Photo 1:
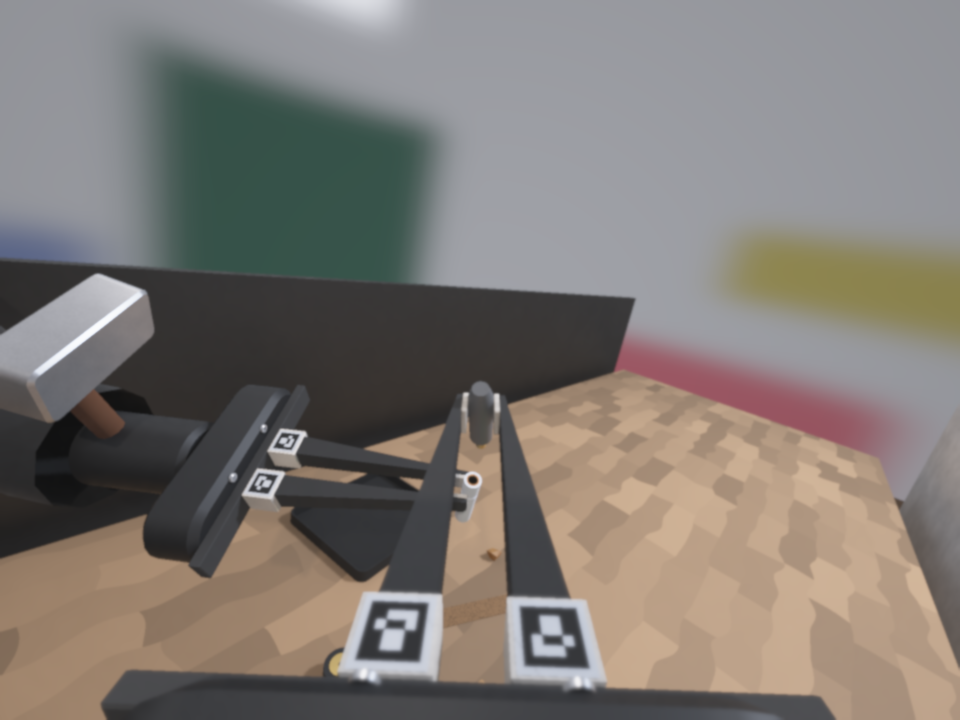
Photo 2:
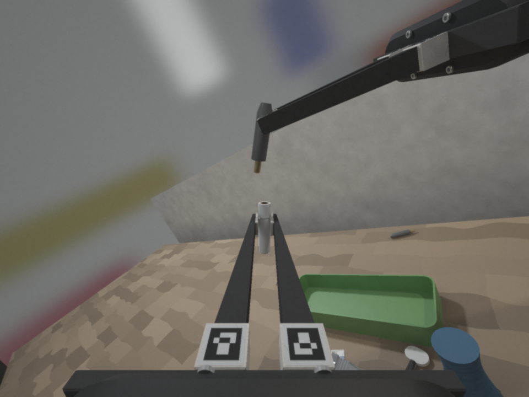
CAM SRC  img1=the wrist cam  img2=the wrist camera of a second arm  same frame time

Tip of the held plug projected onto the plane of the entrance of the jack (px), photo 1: (473, 470)
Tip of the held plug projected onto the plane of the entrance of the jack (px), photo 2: (256, 203)
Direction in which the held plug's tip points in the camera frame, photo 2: [-0.14, 0.91, 0.39]
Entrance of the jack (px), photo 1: (472, 479)
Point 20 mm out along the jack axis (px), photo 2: (264, 179)
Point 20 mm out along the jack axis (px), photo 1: (478, 461)
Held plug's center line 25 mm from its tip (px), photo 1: (480, 421)
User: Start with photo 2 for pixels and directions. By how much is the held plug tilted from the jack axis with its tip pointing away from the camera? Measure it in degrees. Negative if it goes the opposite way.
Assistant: 9
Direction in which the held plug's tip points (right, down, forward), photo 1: [0.00, 0.63, 0.78]
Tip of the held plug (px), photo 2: (256, 172)
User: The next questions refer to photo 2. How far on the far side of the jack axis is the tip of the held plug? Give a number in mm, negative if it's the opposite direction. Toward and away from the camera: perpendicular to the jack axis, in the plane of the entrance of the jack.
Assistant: 0
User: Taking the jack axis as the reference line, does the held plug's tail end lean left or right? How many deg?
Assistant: Right, 8°
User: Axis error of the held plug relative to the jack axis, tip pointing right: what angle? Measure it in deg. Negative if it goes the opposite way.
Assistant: -8
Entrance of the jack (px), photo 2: (264, 203)
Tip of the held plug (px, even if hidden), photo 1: (481, 445)
